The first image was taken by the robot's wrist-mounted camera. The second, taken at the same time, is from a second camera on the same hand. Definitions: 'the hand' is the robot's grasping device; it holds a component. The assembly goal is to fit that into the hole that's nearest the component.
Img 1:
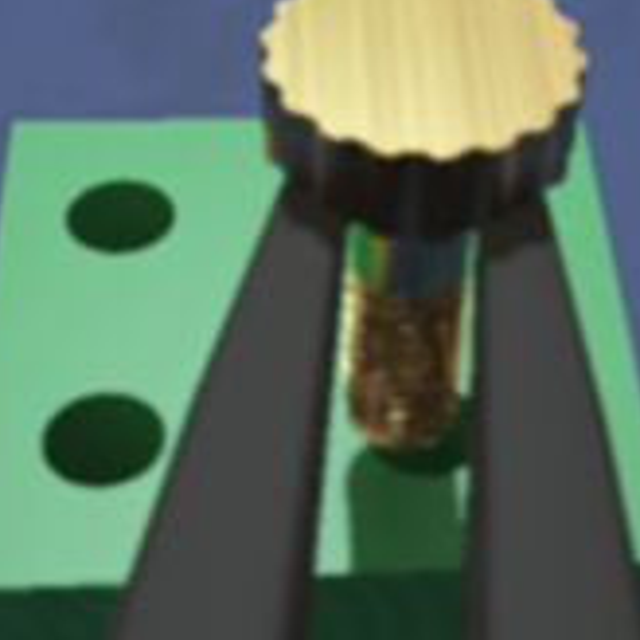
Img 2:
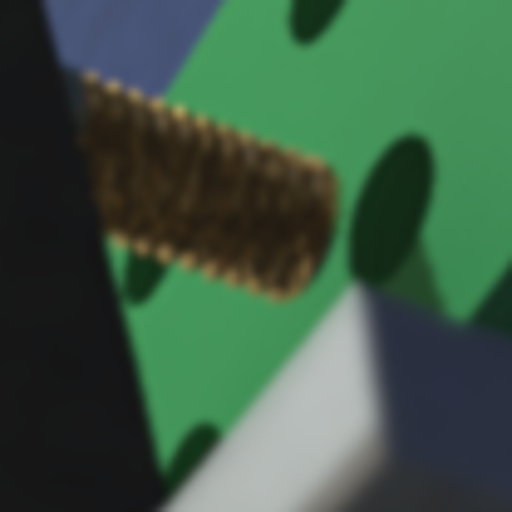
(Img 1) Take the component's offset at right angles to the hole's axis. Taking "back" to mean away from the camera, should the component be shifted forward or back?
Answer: back
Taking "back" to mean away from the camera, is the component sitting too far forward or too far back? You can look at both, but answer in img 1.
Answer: too far forward
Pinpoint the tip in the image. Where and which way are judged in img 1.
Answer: (400, 408)
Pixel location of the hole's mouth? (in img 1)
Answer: (426, 428)
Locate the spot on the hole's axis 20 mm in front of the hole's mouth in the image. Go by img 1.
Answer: (438, 267)
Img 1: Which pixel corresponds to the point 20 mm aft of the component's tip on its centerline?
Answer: (411, 240)
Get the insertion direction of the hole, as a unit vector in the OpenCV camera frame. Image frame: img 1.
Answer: [-0.08, 0.78, 0.62]
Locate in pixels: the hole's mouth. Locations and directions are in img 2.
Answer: (389, 210)
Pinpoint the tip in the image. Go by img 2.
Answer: (306, 233)
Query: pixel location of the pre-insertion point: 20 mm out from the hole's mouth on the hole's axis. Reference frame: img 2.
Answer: (118, 110)
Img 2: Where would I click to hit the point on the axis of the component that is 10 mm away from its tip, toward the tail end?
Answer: (170, 184)
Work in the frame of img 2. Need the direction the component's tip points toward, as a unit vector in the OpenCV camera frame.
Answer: [0.90, 0.35, 0.26]
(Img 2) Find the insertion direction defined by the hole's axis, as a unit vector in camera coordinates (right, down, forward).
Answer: [0.90, 0.35, 0.26]
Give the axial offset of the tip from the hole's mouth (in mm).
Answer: 5.1
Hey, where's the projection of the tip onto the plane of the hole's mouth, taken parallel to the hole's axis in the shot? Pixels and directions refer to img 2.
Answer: (374, 257)
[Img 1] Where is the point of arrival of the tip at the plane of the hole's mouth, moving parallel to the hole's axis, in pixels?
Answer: (398, 446)
